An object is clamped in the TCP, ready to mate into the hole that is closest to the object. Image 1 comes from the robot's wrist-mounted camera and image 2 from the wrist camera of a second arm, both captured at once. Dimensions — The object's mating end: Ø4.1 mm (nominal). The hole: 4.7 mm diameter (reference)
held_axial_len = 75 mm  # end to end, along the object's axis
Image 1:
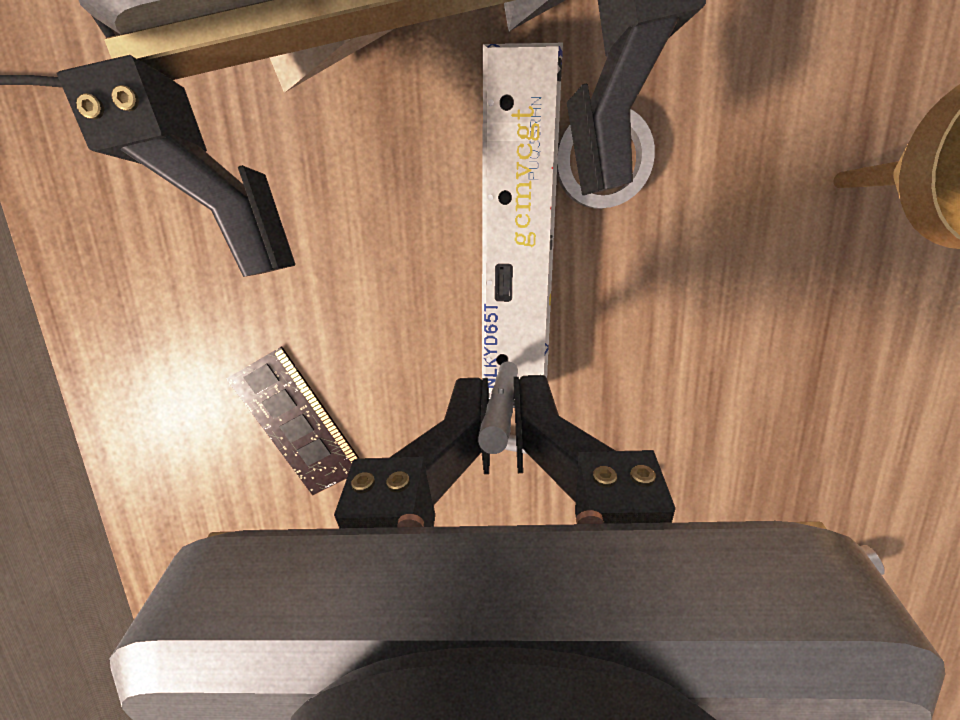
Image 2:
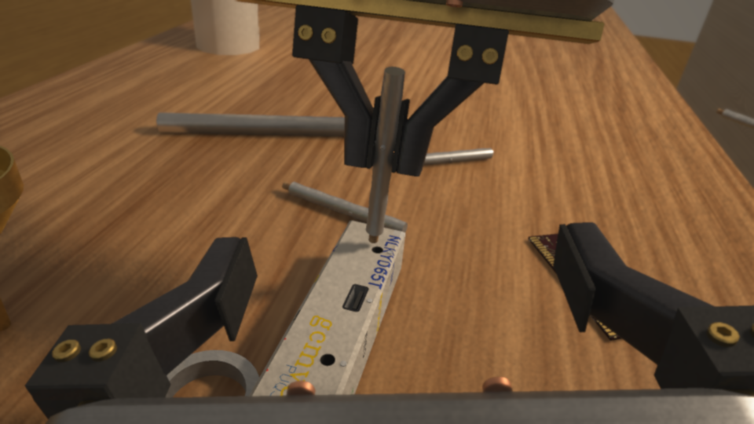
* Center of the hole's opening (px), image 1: (502, 359)
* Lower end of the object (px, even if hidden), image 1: (509, 367)
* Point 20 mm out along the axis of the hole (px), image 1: (501, 376)
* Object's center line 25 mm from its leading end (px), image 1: (505, 384)
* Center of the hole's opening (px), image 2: (377, 249)
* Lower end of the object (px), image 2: (373, 240)
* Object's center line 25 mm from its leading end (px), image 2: (379, 193)
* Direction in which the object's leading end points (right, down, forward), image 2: [-0.10, 0.77, 0.63]
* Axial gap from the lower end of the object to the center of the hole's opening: 2.7 mm
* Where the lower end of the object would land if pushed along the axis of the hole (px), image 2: (372, 245)
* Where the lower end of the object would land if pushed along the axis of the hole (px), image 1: (509, 365)
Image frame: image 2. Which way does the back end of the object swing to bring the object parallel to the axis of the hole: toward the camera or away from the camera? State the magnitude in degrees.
5 degrees away
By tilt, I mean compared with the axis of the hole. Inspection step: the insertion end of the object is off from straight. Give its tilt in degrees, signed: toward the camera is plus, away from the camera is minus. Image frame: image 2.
-5°
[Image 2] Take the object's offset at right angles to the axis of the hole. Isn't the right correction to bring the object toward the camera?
Yes
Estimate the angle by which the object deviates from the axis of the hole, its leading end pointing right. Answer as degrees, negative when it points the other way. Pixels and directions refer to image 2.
-2
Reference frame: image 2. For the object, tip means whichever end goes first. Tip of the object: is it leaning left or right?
Left.
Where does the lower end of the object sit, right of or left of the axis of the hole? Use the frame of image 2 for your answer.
Left
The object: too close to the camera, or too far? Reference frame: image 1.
Too far
